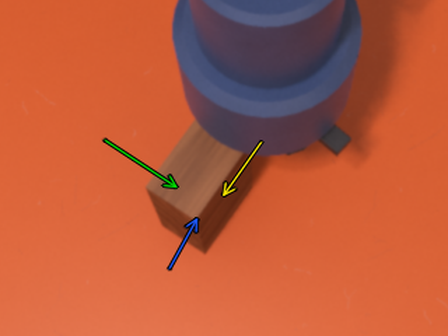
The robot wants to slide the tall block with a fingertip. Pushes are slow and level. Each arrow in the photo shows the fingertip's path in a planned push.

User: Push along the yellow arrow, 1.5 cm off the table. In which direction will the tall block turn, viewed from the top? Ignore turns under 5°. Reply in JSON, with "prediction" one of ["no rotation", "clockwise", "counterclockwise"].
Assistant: {"prediction": "clockwise"}
